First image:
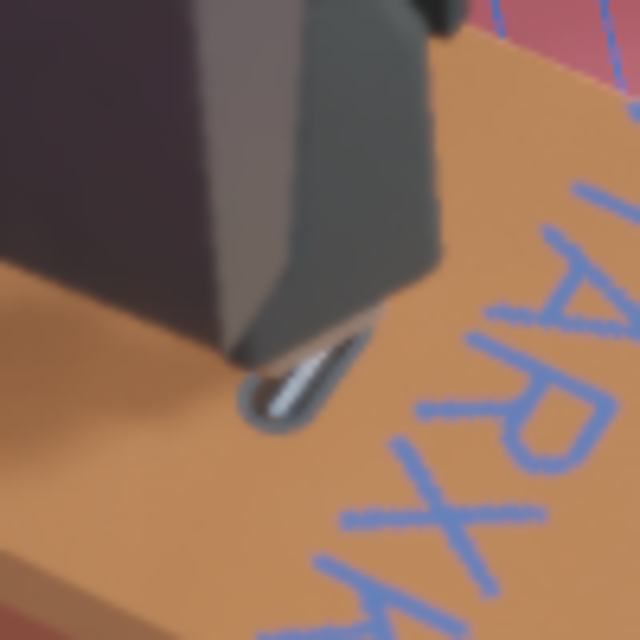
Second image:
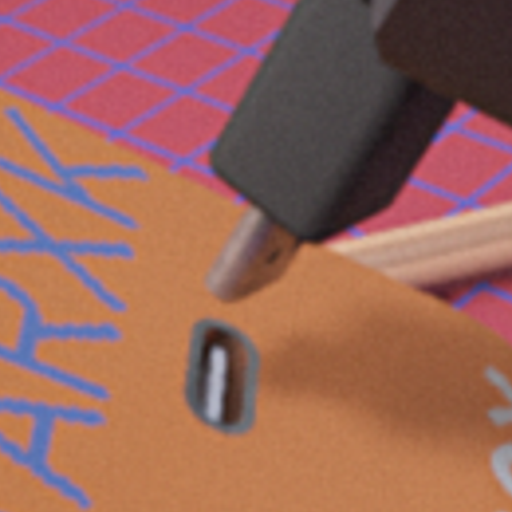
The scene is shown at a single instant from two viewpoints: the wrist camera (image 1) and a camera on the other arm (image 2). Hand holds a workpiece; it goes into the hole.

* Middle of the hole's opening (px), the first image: (305, 362)
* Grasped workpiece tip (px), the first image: (317, 334)
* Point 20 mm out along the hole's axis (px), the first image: (303, 134)
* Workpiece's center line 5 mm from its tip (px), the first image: (309, 287)
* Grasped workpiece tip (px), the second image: (242, 280)
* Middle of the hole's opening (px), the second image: (222, 375)
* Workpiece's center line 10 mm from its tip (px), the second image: (324, 147)
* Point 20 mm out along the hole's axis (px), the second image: (385, 135)
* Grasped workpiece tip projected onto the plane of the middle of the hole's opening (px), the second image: (198, 347)
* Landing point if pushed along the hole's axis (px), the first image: (317, 396)
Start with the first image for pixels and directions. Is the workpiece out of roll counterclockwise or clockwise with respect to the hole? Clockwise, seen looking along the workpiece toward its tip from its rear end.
Clockwise
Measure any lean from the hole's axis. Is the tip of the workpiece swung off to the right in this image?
Yes.
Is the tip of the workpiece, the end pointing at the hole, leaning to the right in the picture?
Yes
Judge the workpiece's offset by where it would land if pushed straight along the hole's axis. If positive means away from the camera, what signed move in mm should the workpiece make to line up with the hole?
+2 mm
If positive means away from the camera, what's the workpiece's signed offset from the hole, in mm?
-2 mm
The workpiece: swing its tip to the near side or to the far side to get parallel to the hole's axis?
Near side
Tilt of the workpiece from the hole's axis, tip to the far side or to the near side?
Far side
